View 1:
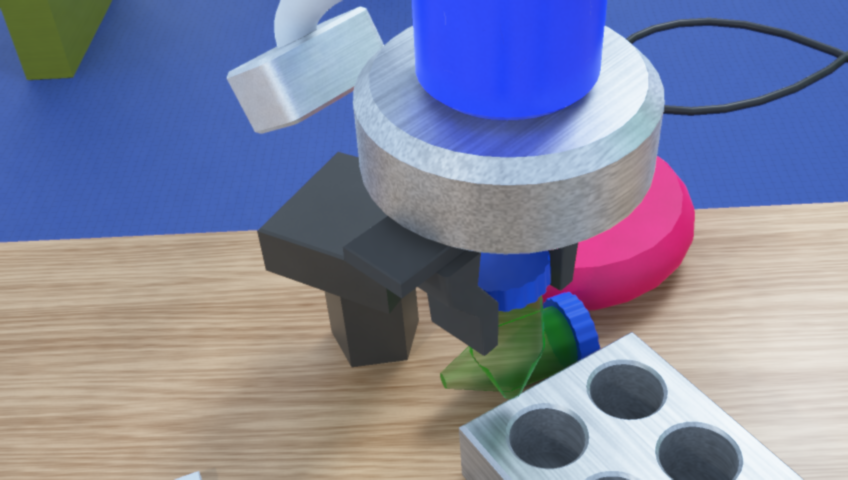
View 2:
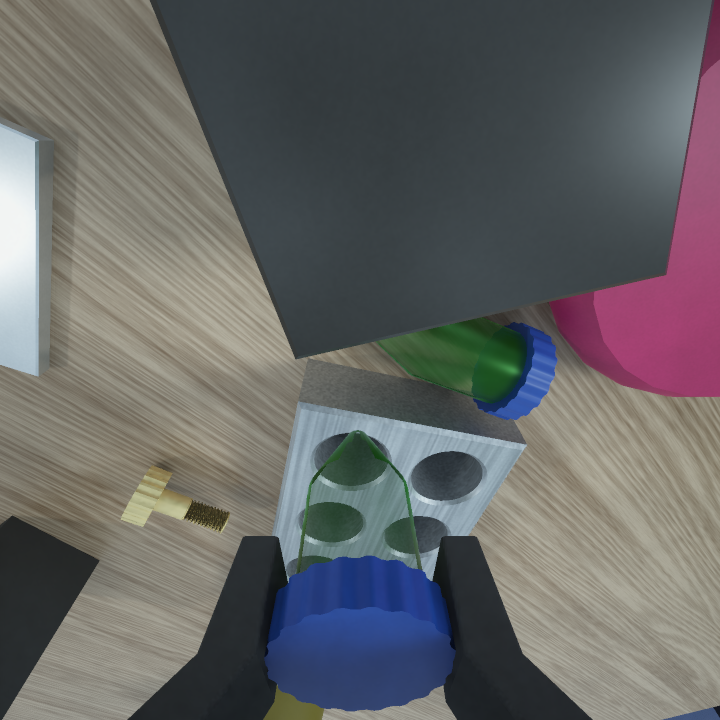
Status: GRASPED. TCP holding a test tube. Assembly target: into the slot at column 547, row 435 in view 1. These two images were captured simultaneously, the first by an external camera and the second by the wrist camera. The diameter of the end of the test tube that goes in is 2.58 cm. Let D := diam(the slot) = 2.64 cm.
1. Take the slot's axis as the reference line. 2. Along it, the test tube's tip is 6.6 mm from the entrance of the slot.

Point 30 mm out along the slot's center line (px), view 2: (349, 543)
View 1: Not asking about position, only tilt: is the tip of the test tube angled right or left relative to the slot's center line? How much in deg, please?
Right, 3 degrees
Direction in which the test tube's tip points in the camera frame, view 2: [-0.01, -0.44, 0.90]
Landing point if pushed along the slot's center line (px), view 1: (511, 405)
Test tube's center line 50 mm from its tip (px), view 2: (359, 603)
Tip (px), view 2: (357, 438)
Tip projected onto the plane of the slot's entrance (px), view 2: (357, 424)
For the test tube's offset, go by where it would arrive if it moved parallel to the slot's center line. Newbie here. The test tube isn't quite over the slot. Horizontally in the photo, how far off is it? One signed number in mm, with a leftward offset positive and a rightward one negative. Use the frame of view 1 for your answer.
+13 mm
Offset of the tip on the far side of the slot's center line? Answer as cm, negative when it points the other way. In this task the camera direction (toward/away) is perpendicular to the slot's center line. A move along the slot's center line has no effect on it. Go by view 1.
1.3
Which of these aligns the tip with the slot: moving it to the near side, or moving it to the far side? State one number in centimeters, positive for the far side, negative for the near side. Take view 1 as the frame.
-1.3
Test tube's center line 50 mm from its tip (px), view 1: (501, 283)
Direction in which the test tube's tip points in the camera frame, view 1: [0.12, 0.80, 0.59]
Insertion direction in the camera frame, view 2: [0.00, -0.52, 0.86]
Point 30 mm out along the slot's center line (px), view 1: (548, 376)
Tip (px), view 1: (511, 393)
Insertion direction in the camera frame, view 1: [0.06, 0.76, 0.65]
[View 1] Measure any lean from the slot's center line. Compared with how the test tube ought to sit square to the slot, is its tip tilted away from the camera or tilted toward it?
Toward it
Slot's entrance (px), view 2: (351, 463)
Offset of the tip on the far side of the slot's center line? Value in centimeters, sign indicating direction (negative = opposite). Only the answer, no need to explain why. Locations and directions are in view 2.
-1.8
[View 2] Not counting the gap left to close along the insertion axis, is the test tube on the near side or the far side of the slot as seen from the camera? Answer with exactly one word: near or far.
near
